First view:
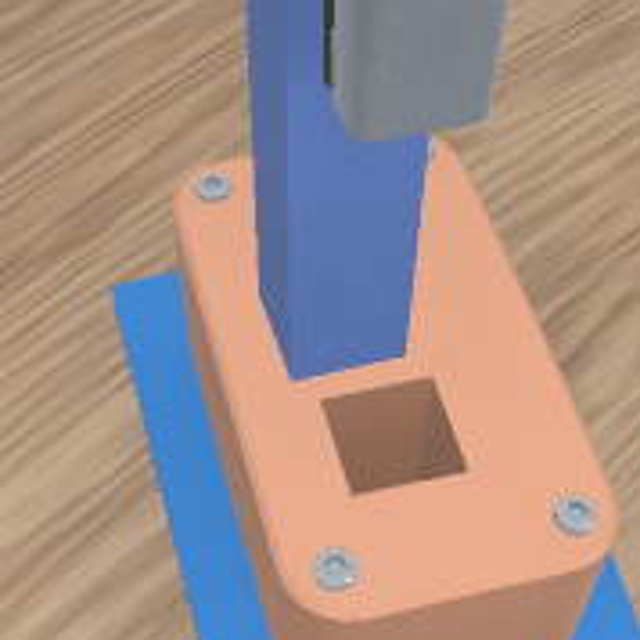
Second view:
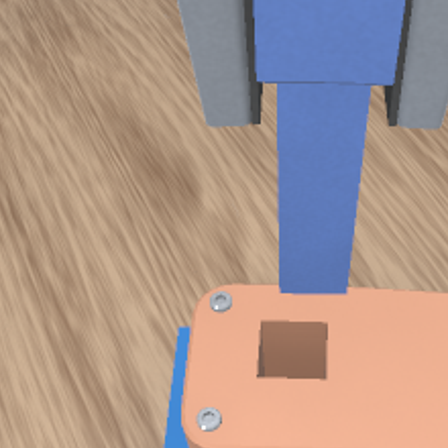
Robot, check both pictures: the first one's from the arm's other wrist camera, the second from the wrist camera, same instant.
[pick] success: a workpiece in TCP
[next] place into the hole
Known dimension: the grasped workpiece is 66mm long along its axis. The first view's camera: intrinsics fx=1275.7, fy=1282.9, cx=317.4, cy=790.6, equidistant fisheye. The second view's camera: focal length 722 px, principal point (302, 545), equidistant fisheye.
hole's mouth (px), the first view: (393, 434)
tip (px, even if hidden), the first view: (331, 329)
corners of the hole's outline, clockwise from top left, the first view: (319, 399), (432, 376), (468, 471), (352, 497)
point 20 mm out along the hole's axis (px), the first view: (405, 316)
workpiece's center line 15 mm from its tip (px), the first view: (334, 222)
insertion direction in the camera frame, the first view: [0.00, 0.31, 0.95]
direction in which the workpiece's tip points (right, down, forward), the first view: [-0.01, 0.32, 0.95]
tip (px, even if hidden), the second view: (312, 270)
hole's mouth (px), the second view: (292, 349)
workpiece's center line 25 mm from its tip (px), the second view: (317, 166)
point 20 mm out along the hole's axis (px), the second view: (292, 284)
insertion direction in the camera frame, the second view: [-0.01, 0.29, 0.96]
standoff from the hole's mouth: 16.0 mm
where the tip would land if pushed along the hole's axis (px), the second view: (311, 322)
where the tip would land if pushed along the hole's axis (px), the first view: (329, 422)
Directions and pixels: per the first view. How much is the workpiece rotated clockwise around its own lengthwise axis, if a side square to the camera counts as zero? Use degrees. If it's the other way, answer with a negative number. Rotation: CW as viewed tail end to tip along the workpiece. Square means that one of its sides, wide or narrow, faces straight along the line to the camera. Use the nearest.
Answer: -18.4
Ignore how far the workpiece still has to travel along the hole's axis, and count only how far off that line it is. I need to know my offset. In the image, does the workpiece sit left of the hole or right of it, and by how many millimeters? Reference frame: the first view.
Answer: Left of it, 6.8 mm
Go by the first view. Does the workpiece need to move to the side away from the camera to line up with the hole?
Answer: No
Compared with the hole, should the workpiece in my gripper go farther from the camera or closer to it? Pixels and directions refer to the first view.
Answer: It should go closer to the camera.
